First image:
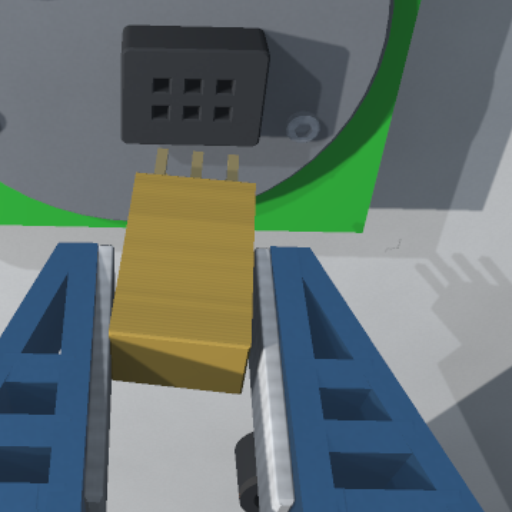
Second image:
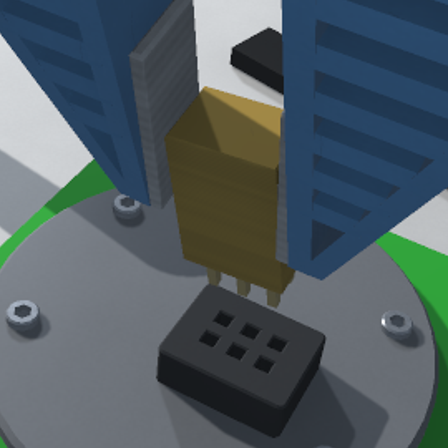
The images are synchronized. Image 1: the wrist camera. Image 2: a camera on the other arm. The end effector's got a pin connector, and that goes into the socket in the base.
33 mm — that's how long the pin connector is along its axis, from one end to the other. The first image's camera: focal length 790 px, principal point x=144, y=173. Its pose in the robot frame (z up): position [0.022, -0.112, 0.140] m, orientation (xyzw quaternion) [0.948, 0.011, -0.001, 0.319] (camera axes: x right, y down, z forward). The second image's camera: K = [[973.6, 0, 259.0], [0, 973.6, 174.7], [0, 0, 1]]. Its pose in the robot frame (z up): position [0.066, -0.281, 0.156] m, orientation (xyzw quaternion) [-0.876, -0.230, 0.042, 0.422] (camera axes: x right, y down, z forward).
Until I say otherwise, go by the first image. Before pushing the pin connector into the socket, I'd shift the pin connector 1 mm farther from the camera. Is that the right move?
No. That move goes the wrong way. Swing the pin connector's tail end 7 degrees right and 9 degrees closer to the camera, pivoting on its tip. Move the pin connector 1 mm closer to the camera. Then guide it straight in.
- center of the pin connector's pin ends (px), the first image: x=197, y=167
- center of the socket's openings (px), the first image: x=192, y=100
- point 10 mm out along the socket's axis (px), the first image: x=195, y=135
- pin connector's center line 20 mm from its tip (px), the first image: x=186, y=278
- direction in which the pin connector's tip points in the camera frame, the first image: [0.12, -0.72, 0.68]
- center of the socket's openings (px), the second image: x=244, y=341
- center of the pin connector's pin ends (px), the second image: x=251, y=280
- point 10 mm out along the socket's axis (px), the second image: x=251, y=300
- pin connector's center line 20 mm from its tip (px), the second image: x=244, y=192
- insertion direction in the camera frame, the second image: [-0.12, 0.76, 0.64]
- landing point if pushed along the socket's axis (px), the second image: x=240, y=347
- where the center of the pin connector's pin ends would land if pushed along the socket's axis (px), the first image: x=192, y=108
